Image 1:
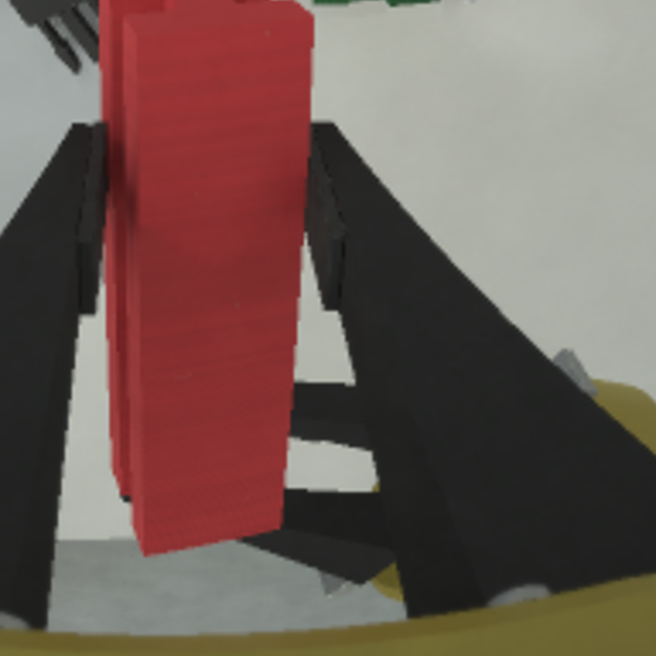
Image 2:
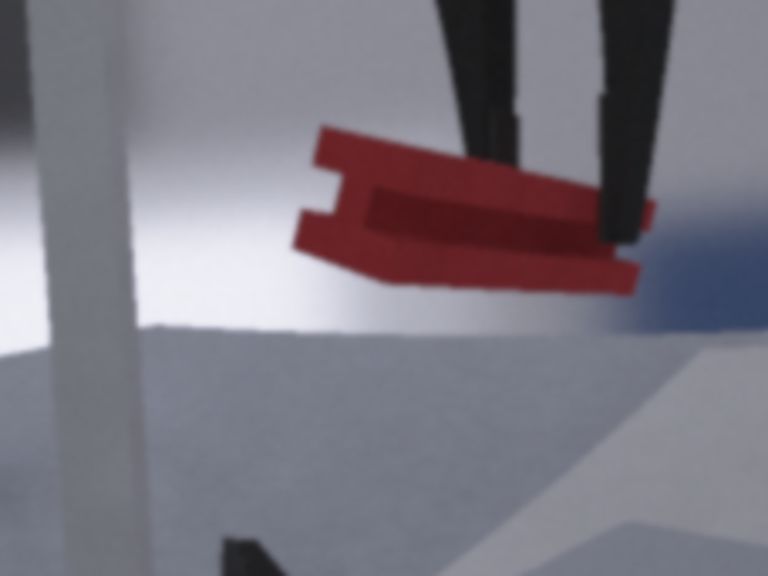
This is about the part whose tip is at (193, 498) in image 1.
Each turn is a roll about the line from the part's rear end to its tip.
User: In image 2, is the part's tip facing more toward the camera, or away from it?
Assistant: toward
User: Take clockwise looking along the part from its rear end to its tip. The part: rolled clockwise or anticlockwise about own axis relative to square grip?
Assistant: anticlockwise
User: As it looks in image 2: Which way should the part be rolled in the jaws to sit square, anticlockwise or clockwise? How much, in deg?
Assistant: anticlockwise, 15 degrees
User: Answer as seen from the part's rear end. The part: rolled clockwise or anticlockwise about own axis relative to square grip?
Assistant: anticlockwise
